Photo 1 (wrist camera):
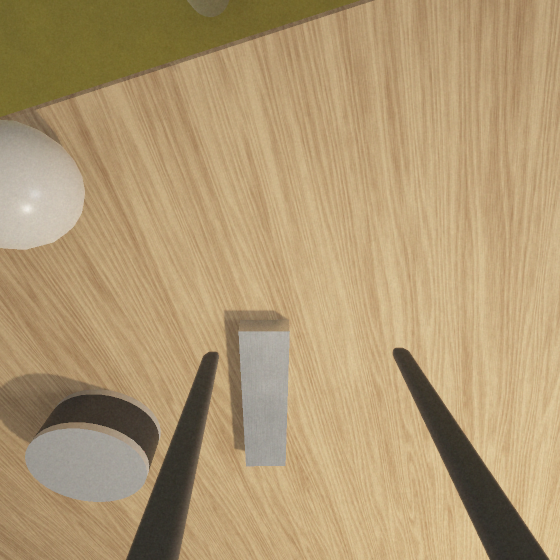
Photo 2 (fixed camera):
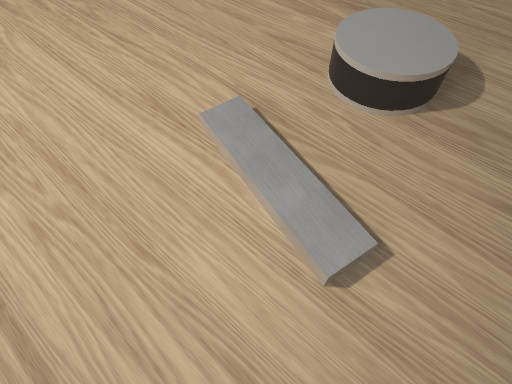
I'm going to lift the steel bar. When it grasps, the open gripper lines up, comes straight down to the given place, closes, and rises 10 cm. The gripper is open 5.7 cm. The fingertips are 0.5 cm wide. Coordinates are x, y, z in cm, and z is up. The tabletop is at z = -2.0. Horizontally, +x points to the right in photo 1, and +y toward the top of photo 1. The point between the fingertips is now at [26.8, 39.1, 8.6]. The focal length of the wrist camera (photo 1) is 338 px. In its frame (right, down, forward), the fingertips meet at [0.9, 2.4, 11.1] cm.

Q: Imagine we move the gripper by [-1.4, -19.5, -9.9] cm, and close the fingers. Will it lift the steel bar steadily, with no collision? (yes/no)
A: no

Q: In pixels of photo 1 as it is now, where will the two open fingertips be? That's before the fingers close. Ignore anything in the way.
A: [237, 457] and [303, 455]

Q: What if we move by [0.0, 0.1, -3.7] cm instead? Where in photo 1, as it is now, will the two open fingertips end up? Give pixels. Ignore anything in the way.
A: [230, 295] and [365, 293]

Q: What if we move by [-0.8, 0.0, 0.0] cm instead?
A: [194, 356] and [369, 352]

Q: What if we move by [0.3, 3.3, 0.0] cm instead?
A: [220, 264] and [421, 261]

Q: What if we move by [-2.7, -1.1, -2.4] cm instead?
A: [162, 338] and [304, 335]
